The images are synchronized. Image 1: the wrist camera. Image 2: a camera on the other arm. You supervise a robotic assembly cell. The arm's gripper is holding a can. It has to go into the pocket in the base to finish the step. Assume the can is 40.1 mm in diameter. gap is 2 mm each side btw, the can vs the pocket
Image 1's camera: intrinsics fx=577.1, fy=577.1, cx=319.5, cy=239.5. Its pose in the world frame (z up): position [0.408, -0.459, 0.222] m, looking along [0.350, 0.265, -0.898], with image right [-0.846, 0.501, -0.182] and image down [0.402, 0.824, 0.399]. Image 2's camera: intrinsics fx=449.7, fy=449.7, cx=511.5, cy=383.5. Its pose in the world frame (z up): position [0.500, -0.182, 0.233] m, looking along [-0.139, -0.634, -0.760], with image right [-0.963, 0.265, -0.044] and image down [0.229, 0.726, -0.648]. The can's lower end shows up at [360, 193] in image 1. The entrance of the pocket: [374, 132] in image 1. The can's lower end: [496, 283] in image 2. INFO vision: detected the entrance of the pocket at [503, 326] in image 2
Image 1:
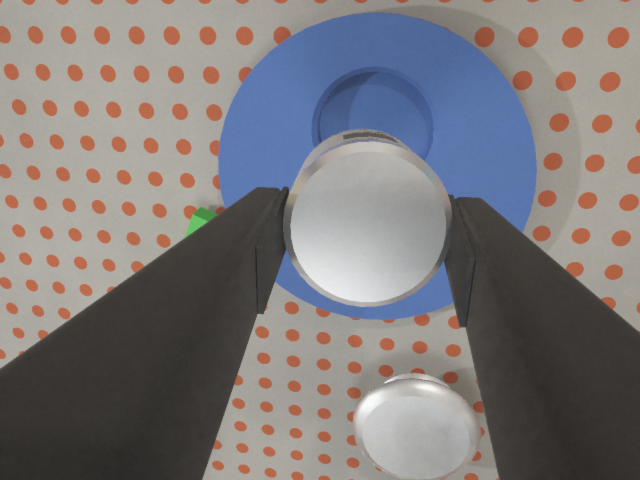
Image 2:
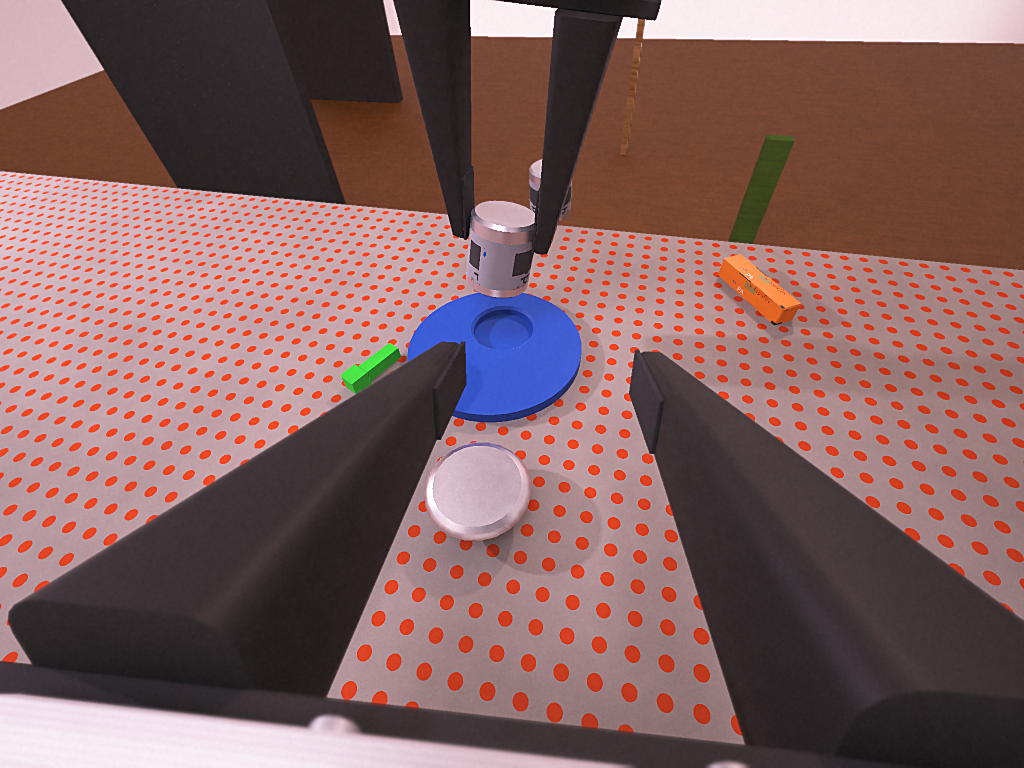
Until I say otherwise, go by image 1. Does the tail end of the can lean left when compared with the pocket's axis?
No

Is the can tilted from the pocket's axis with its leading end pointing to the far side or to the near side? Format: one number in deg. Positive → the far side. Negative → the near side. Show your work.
Leading end at [360, 193]
30 mm back along its center line: [364, 214]
If it were straight, that would be at [347, 231]
The difference has a component of 20.9 px to the near side
At about 3.53 px/mm, that's 20.9 / 3.53 = 5.9 mm
Its tail end leans asin(5.9 / 30) = 11° that way, so its leading end points to the far side
Final answer: +11

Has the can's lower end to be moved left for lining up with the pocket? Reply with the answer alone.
Yes

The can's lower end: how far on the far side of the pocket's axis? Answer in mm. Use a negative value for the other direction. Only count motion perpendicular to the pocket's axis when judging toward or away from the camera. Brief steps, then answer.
Image 1: leading end at [360, 193], pocket at [374, 132]
Image 2: leading end at [496, 283], pocket at [503, 326]
Let g be the gap along the axis, d the offset away from image 1's camera, and s the offset to the right in image 1
s ≈ 3.3 mm
In image 1 it looks 18.6 mm out along the axis: 0.25 g + 0.97 d - 0.03 s = 18.6
In image 2 it looks 28.3 mm out along the axis: 0.74 g - 0.53 d - 0.41 s = 28.3
Solving: g = 45.5 mm, d = 7.6 mm
Final answer: +7.6

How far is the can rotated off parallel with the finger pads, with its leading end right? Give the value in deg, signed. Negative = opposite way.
-3
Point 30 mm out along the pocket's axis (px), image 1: [365, 154]
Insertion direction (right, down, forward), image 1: [0.18, -0.40, 0.90]
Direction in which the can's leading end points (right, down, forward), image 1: [0.03, -0.26, 0.97]
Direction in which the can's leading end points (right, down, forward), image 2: [-0.14, 0.72, 0.68]
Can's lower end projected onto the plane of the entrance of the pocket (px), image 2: [500, 334]
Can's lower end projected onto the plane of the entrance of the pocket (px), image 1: [374, 154]

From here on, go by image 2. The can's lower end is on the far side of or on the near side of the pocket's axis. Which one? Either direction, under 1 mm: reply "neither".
Near side
